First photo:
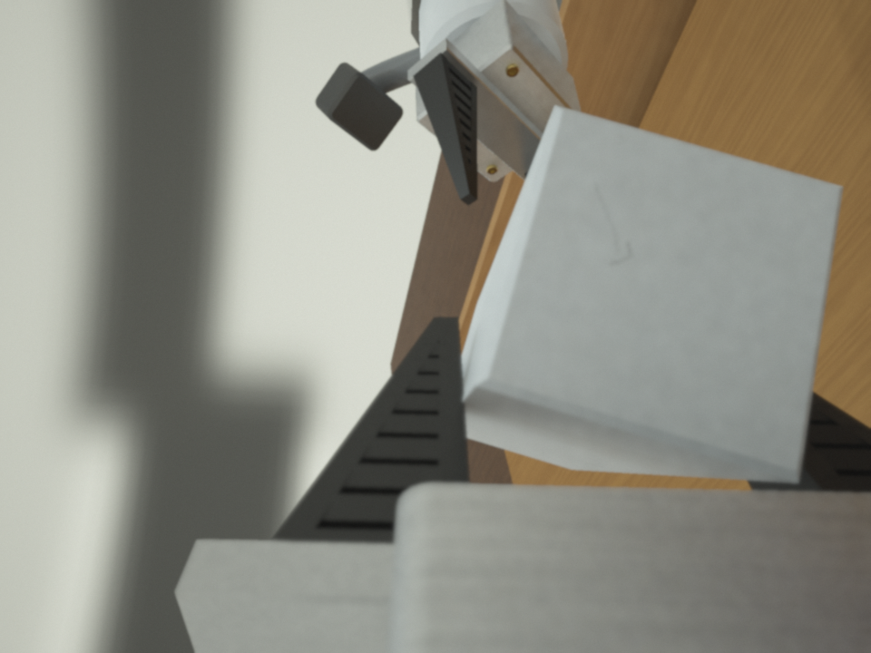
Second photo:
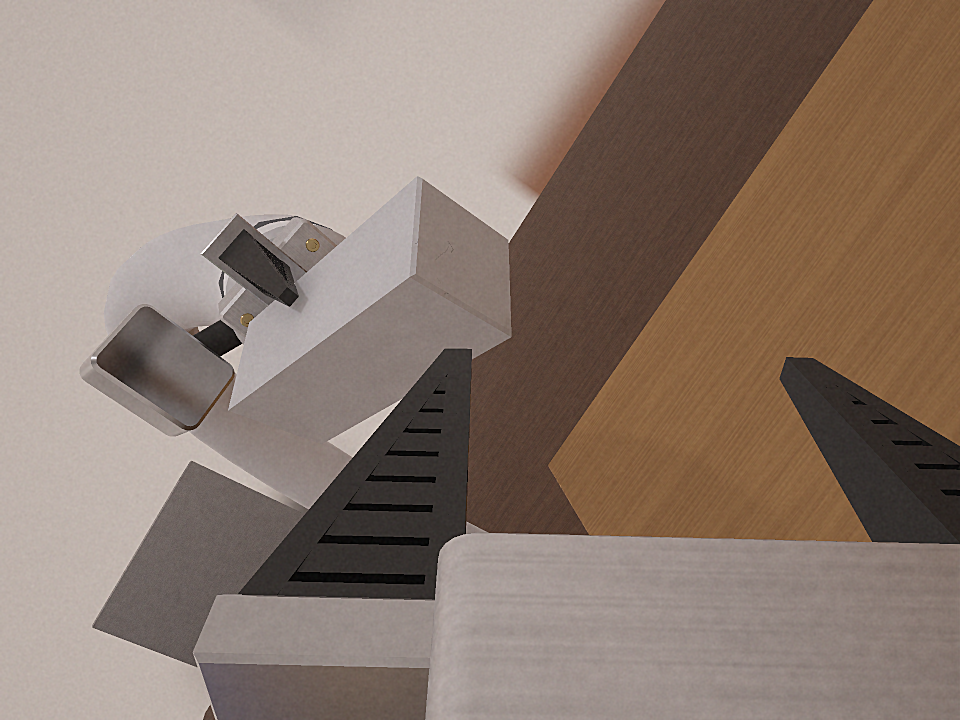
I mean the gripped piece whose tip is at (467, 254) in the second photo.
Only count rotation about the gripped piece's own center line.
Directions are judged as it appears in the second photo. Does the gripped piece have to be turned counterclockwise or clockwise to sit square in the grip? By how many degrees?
clockwise, 15.2 degrees
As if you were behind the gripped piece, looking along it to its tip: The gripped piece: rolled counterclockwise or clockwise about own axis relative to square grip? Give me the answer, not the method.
clockwise
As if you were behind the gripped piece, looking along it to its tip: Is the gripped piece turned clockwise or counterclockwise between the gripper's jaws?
clockwise
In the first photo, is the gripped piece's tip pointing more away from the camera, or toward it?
away
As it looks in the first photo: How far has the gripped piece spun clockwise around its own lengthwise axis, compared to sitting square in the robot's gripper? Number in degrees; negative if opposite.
+15.2
